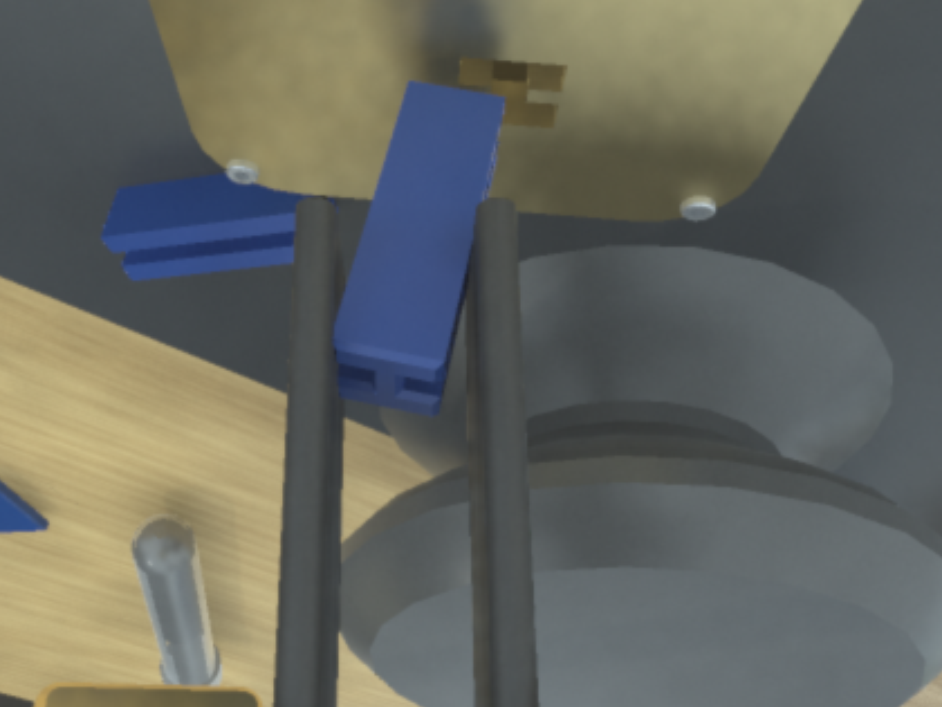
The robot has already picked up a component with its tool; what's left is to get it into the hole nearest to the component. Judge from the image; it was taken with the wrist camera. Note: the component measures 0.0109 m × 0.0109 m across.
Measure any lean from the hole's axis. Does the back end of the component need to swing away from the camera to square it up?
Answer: Yes
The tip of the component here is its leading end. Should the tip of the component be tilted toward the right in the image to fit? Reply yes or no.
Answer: no
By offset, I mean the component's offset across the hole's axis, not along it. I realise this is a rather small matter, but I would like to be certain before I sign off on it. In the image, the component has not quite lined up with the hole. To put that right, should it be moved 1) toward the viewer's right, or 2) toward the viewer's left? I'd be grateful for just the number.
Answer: 1
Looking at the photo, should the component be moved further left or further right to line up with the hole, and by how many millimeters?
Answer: Further right, 6.0 mm
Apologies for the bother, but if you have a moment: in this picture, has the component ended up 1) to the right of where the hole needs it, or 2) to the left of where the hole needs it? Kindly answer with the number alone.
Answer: 2
